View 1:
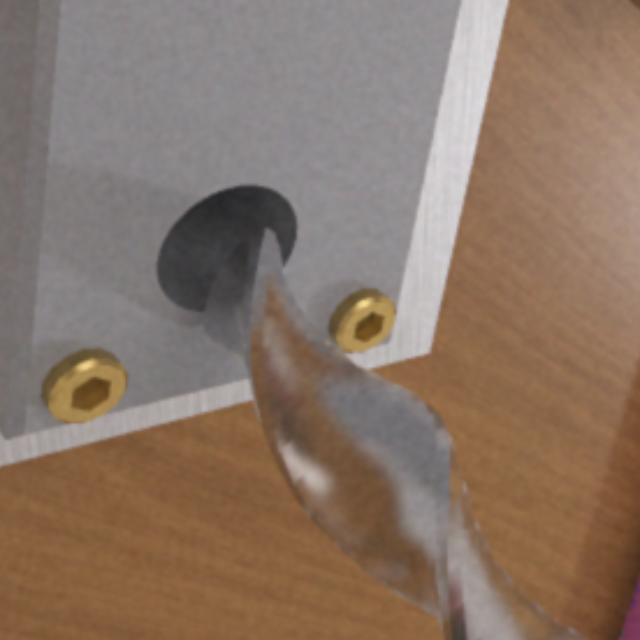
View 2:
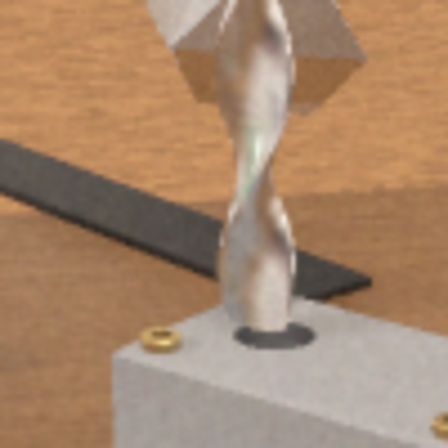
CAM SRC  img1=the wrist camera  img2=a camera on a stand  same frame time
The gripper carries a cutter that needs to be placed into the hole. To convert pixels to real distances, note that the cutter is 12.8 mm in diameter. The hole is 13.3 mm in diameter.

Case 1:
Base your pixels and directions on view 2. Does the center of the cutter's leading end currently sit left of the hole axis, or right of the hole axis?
left

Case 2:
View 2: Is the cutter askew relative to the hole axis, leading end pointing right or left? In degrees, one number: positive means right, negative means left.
+1

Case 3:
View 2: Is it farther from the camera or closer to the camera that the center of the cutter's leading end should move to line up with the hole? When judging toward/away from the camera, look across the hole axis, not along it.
closer

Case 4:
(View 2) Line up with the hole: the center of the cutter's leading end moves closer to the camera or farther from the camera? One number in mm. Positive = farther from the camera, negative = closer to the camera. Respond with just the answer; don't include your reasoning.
-1

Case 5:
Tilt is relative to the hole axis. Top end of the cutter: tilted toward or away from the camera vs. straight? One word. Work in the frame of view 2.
away

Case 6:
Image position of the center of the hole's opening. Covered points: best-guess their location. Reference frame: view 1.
(229, 249)

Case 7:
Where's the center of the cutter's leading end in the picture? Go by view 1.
(241, 286)

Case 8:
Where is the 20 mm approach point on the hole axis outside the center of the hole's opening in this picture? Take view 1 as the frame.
(344, 373)

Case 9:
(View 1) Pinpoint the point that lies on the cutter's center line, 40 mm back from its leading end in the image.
(472, 594)

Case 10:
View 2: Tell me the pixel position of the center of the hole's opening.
(274, 335)

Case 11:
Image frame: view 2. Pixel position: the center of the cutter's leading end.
(256, 322)

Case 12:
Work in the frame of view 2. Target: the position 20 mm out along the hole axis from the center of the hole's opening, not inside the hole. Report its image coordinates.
(275, 216)

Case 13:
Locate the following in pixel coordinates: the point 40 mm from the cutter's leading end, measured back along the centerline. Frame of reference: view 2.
(252, 77)

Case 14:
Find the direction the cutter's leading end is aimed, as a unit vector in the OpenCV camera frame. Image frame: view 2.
[0.02, 0.94, 0.33]

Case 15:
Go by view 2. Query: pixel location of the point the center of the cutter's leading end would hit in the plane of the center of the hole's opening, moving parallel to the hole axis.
(256, 332)

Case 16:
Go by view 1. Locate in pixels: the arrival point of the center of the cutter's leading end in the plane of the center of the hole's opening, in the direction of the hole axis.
(232, 276)
